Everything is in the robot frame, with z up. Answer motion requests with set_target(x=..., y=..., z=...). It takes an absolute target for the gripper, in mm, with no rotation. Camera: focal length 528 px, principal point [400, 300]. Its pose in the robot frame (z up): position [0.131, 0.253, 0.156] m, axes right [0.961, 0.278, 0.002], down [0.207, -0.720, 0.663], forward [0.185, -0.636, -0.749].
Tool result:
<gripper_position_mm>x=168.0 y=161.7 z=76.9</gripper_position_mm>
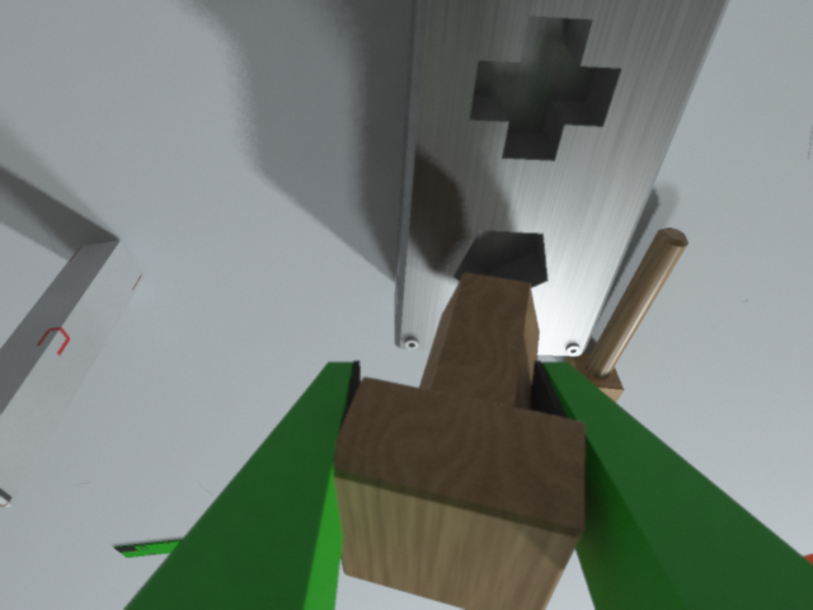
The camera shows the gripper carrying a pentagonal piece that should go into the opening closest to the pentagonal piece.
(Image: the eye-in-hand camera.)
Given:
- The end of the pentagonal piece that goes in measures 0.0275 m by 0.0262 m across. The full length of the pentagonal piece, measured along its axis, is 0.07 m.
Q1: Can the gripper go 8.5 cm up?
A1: set_target(x=168.0, y=161.7, z=161.9)
